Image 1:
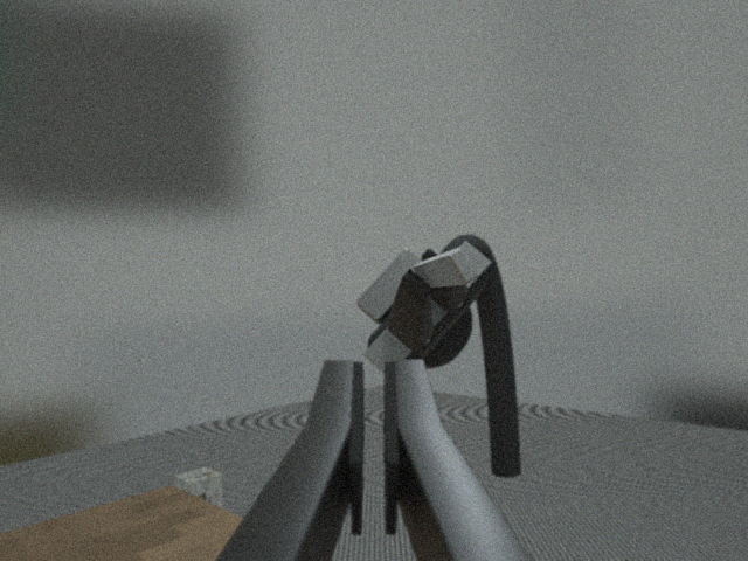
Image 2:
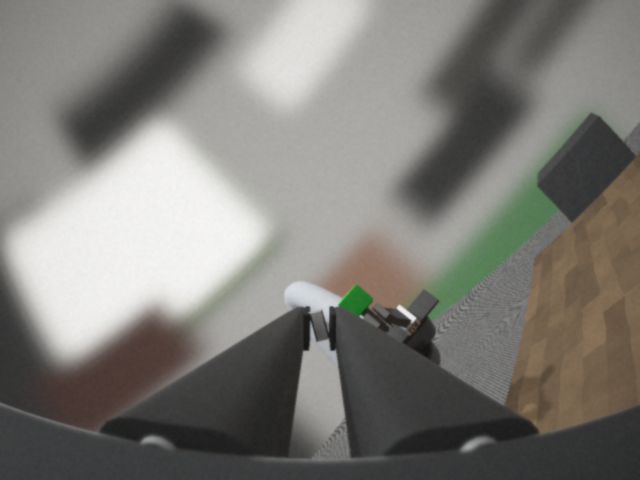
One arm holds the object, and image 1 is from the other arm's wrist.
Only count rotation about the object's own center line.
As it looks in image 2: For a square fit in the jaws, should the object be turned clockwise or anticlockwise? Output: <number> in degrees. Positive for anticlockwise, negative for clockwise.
-15
